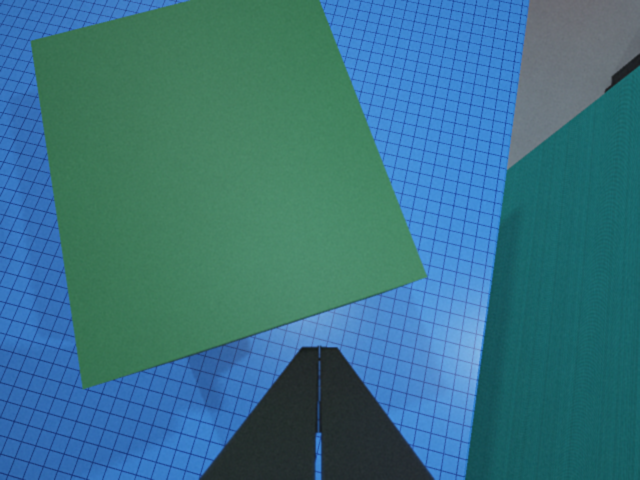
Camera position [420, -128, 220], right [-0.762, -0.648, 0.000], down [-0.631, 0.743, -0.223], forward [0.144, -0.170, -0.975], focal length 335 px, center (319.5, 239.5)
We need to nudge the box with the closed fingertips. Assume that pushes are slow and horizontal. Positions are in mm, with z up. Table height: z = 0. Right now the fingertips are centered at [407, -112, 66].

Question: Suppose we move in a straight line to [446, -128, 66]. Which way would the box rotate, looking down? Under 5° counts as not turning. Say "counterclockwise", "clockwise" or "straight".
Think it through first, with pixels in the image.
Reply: The push goes from [319, 364] to [276, 277].
In the image, it goes mostly up.
The center of mass is at [238, 190]. Projected to the push's height, it's at [229, 176].
The push's line passes through the center of mass.
Pushing up, through the center of mass, slides it with almost no turn.
Answer: straight
